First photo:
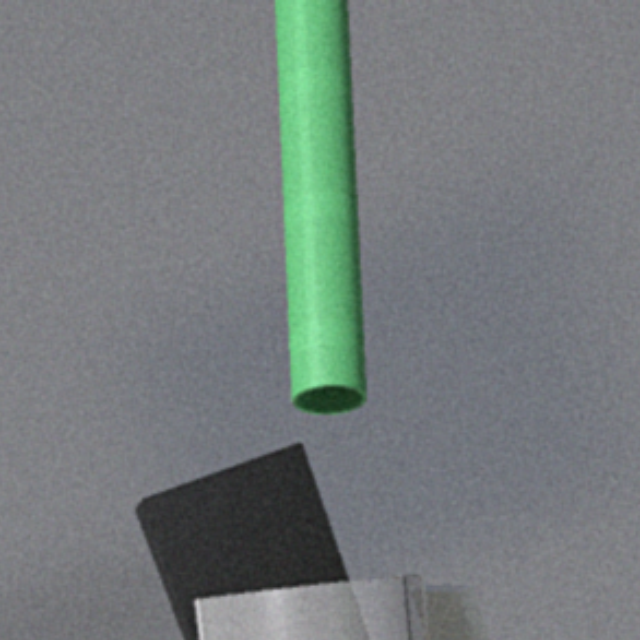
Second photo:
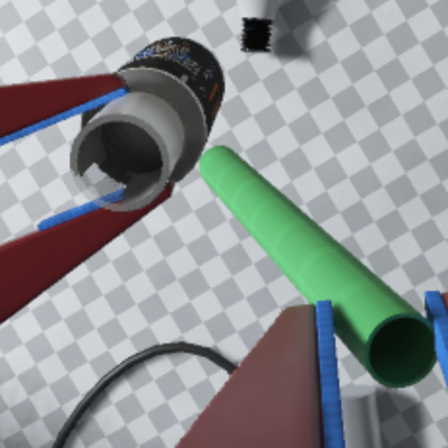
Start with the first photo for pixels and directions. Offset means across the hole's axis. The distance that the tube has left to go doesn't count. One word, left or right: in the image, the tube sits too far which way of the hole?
right

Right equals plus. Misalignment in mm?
4.1 mm

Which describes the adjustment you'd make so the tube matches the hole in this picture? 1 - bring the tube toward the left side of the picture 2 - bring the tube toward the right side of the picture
1

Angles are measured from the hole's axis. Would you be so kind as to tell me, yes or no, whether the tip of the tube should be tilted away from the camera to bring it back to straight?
Yes

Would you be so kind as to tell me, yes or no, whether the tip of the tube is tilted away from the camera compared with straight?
No

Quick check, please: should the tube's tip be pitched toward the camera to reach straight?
No

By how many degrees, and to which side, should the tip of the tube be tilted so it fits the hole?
3° to the right

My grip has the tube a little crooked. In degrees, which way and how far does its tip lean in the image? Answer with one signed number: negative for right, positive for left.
3°

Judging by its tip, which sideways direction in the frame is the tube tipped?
Left

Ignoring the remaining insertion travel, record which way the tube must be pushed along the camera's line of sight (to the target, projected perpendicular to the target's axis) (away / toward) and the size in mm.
Toward, 22.3 mm

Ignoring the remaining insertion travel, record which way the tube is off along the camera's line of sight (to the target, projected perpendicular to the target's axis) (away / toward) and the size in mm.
Away, 22.3 mm

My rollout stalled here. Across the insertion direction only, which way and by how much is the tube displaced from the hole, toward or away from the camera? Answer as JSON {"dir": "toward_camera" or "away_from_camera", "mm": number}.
{"dir": "away_from_camera", "mm": 22.3}
